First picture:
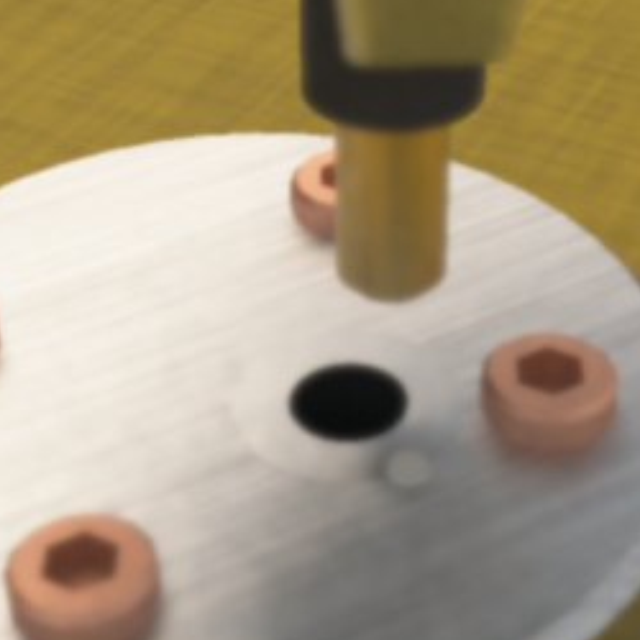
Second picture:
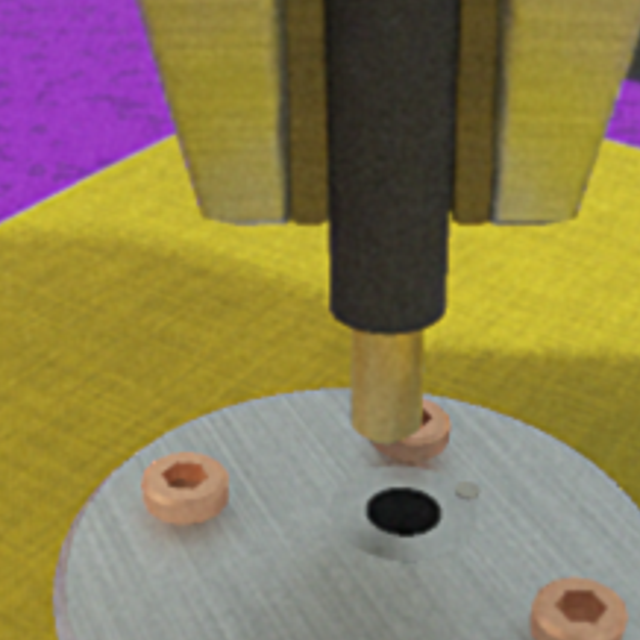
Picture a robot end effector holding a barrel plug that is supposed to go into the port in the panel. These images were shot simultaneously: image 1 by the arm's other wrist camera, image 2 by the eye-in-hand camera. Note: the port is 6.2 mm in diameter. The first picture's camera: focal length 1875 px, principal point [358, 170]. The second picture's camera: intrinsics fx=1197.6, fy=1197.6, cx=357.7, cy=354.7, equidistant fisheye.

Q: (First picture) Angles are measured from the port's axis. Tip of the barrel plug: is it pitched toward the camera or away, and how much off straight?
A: Toward, 3°
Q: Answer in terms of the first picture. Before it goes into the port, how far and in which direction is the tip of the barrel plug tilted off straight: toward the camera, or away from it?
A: 3° toward the camera
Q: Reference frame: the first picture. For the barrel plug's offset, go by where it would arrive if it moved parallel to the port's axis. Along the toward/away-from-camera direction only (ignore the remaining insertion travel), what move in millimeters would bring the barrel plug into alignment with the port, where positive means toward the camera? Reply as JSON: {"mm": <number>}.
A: {"mm": 2}
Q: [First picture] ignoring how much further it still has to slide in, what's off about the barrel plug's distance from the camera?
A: it's too far
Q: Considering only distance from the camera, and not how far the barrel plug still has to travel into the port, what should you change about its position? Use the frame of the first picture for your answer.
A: Move it closer to the camera
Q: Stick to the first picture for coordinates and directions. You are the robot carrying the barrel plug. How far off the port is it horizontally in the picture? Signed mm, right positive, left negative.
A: +2 mm
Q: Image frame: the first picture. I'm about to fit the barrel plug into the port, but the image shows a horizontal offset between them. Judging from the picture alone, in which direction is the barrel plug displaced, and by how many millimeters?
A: Right, 2 mm.
